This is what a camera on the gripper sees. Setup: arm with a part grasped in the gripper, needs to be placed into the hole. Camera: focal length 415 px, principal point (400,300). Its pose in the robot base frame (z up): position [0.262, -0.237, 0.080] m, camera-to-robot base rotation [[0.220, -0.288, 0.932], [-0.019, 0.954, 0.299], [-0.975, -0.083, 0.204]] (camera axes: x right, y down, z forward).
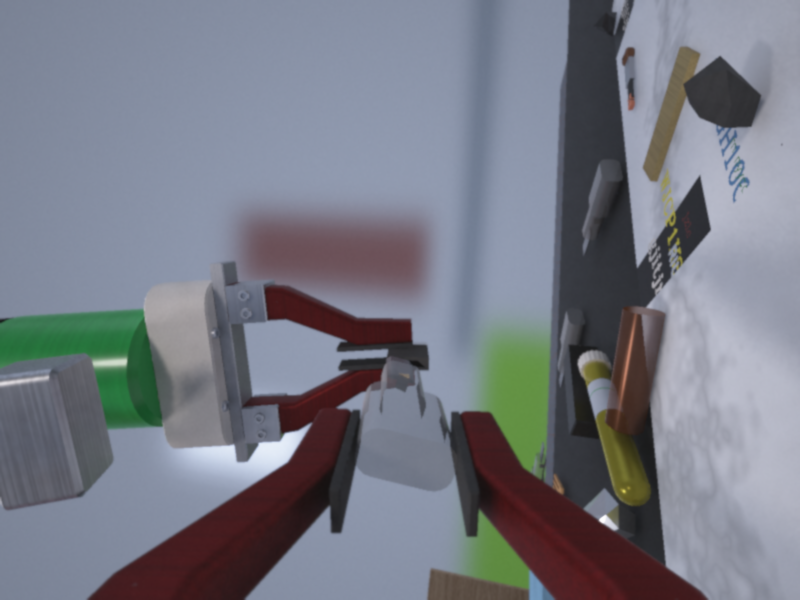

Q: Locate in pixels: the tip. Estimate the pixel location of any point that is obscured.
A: (399,359)

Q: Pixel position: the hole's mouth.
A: (407,363)

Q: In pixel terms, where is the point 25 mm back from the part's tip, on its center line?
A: (401,381)

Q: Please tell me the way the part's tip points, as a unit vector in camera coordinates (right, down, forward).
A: [-0.02, -0.18, 0.98]

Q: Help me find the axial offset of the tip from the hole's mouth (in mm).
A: 3.2

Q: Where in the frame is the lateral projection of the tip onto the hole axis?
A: (407,366)

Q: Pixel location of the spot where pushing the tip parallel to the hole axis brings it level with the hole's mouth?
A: (399,357)

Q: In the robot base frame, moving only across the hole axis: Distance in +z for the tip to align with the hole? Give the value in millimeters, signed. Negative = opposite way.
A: -3.5

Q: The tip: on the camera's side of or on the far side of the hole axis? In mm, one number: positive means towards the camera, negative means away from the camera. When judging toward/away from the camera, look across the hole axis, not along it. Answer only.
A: +2.5

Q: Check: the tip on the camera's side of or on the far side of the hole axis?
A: Camera's side

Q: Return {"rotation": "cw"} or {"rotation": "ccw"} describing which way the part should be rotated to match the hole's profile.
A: {"rotation": "ccw"}

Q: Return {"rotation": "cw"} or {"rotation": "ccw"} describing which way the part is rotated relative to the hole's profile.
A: {"rotation": "cw"}

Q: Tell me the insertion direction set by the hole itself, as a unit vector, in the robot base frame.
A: [0.97, 0.13, 0.19]

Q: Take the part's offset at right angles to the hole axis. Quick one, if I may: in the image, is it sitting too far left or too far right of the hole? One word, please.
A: left

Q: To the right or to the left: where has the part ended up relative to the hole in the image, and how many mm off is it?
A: To the left, 3.5 mm

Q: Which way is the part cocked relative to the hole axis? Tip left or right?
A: Left

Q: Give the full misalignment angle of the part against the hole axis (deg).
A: 3
